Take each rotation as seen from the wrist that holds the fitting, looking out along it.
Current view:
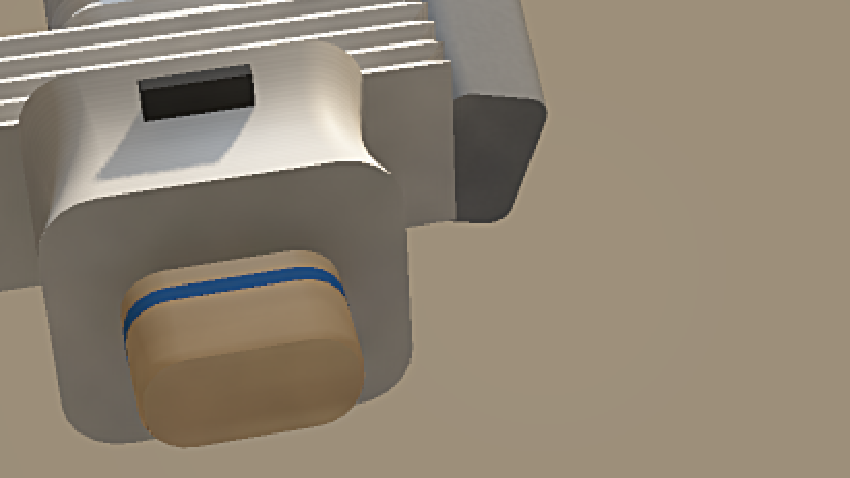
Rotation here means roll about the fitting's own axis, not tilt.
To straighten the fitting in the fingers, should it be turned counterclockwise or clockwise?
Counterclockwise

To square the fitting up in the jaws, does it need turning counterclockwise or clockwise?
Counterclockwise
